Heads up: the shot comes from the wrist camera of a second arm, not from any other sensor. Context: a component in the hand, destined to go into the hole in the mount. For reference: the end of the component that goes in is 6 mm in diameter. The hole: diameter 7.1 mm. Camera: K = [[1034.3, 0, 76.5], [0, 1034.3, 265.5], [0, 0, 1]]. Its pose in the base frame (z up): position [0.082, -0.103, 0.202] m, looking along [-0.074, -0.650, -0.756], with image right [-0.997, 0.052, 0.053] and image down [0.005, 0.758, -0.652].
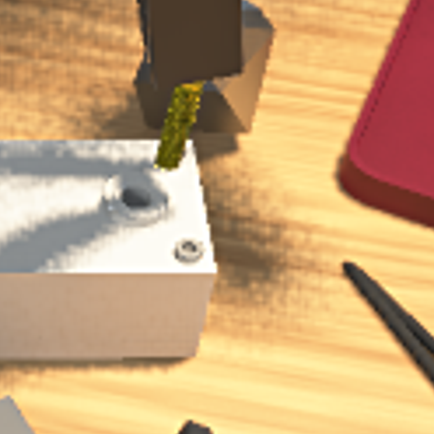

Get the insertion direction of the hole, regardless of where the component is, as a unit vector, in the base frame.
[0.00, 0.00, -1.00]
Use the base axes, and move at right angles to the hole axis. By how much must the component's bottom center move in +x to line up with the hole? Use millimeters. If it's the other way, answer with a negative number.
6.1
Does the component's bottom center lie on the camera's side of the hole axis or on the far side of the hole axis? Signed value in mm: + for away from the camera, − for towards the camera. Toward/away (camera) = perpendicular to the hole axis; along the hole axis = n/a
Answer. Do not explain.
1.6
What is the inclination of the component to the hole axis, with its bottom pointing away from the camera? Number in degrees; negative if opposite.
-14
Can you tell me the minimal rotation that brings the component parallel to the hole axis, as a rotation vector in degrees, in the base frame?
[-12, 9, 0]
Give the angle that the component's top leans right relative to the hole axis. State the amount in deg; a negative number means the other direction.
6
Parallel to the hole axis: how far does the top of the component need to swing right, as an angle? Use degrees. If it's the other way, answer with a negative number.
-6
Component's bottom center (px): x=166, y=164
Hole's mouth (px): x=135, y=193
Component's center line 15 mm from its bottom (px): x=183, y=104
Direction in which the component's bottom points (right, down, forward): [-0.19, 0.79, 0.58]
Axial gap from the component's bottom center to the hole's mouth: 8.9 mm
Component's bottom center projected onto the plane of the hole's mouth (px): x=162, y=192
